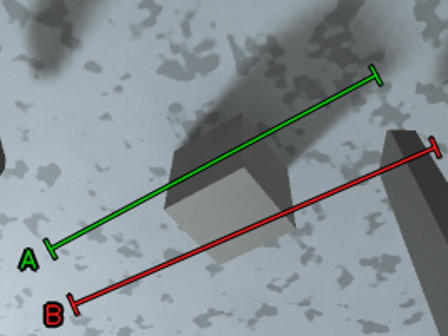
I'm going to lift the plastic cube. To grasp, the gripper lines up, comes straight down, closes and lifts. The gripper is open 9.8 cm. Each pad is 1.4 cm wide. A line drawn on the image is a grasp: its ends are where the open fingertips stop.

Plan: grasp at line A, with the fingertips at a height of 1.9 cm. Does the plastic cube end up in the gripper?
Yes
